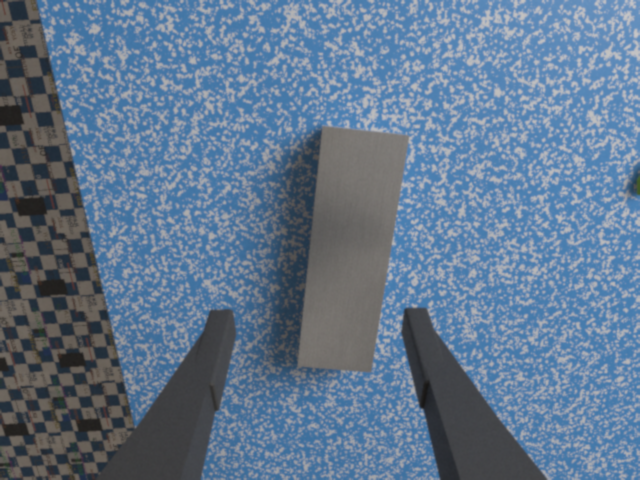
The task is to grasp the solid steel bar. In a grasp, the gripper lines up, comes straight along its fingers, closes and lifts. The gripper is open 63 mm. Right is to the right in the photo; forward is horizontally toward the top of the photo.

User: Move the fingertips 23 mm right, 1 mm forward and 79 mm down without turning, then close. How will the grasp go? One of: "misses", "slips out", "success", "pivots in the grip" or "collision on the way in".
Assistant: success
